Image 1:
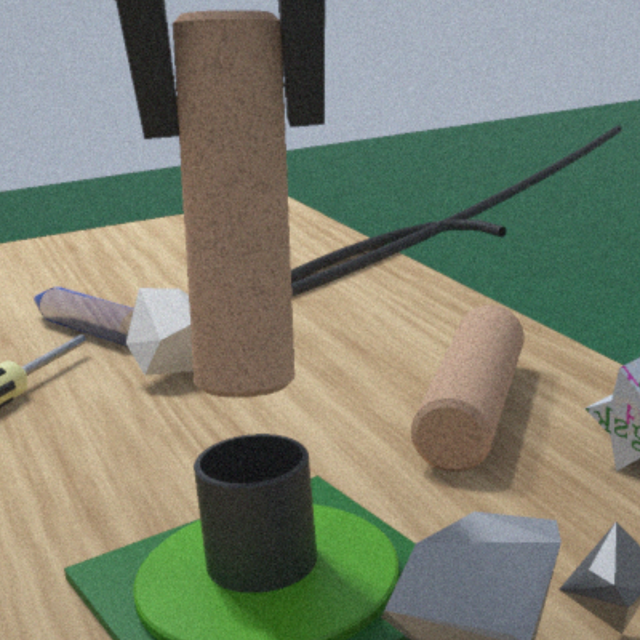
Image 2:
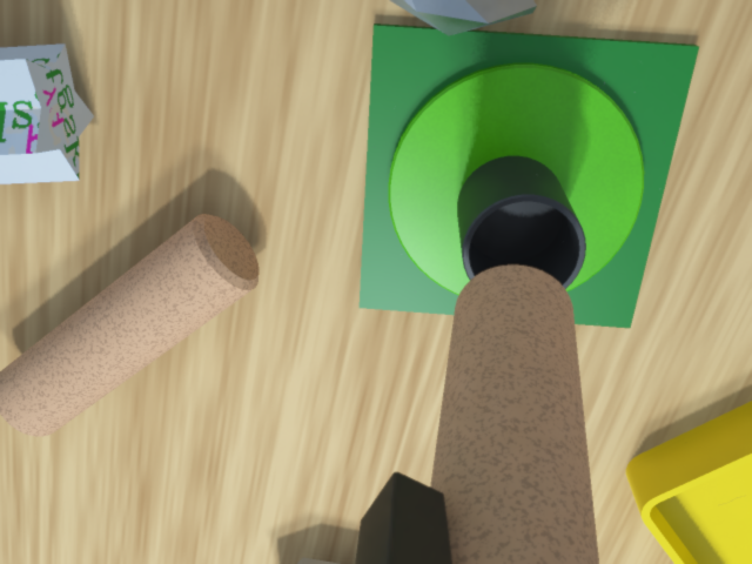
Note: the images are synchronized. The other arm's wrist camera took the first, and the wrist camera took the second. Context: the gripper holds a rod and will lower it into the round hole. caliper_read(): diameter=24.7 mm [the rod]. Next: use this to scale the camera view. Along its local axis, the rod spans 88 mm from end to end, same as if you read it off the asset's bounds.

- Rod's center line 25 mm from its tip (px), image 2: (512, 385)
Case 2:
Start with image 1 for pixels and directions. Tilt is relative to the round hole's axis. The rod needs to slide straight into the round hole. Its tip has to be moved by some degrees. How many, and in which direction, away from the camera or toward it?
7.7 degrees, away from the camera.
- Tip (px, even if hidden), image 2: (513, 310)
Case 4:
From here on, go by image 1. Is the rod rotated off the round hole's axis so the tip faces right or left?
Left
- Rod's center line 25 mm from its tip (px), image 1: (240, 286)
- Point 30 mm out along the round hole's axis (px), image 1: (239, 344)
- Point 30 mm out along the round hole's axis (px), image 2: (542, 317)
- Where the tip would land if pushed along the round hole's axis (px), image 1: (251, 445)
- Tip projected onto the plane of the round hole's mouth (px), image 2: (505, 276)
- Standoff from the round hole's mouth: 0.016 m
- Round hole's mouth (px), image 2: (523, 253)
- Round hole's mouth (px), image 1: (251, 458)
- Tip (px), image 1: (245, 386)
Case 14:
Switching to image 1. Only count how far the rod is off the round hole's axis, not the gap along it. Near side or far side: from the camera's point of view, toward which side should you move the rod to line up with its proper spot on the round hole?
Near side
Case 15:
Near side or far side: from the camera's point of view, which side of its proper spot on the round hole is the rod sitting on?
Far side
